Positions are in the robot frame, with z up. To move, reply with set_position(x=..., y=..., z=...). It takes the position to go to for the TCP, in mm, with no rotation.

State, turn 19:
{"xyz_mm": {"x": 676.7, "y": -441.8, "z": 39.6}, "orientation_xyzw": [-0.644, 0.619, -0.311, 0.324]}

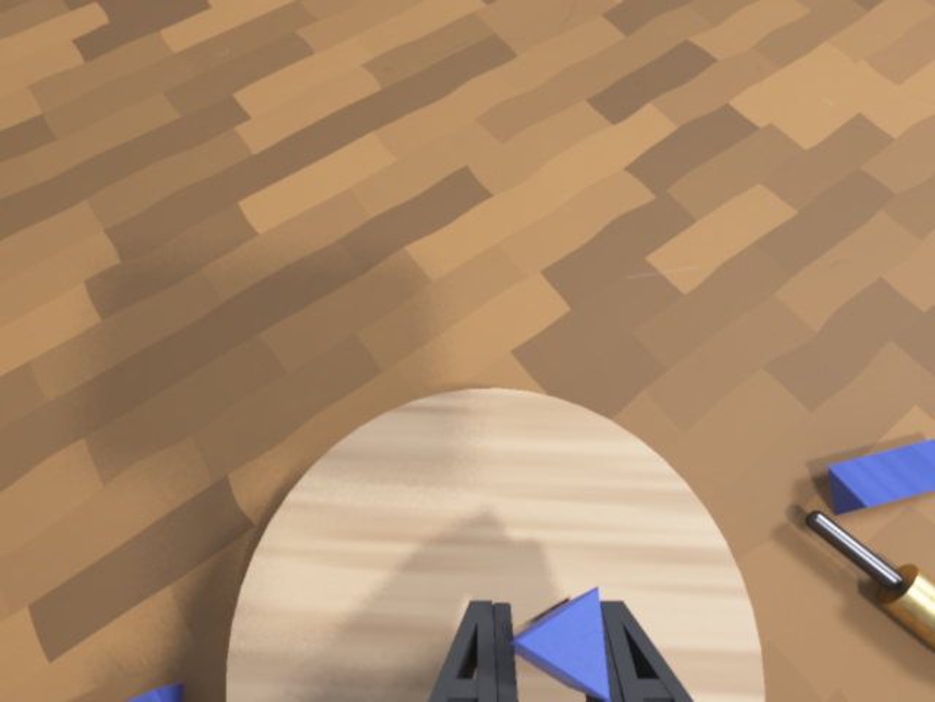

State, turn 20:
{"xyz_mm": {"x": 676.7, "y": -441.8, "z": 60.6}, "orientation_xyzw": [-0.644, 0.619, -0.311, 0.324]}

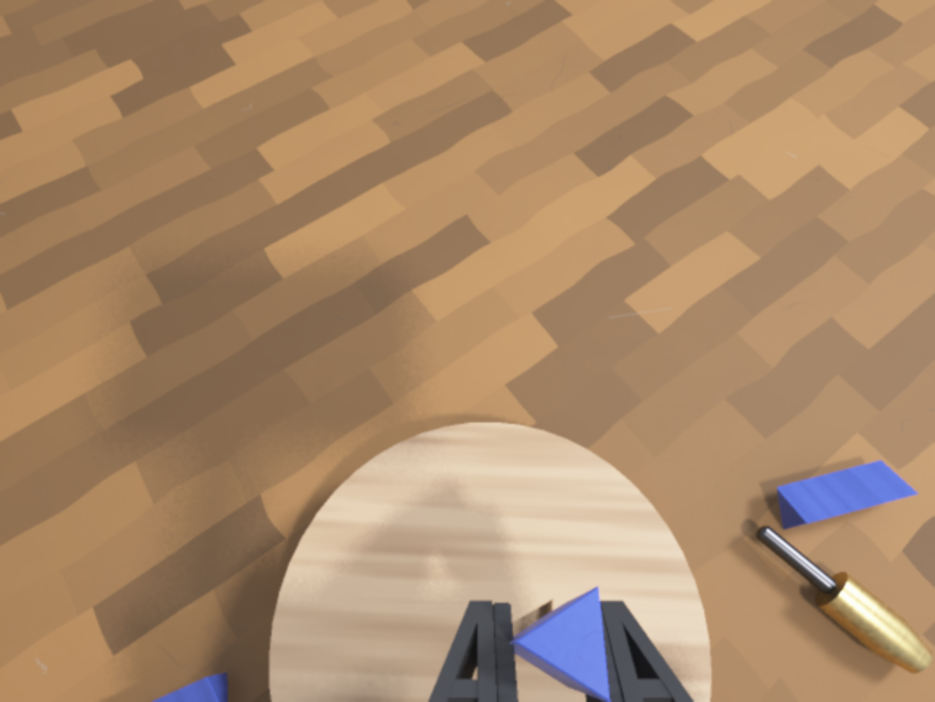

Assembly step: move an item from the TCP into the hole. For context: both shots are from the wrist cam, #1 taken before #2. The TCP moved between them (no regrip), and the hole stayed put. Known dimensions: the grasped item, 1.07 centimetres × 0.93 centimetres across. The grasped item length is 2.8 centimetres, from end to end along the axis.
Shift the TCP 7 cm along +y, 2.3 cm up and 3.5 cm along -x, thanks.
set_position(x=641.7, y=-371.8, z=83.6)
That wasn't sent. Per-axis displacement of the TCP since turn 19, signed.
{"x": 0.0, "y": 0.0, "z": 21.0}
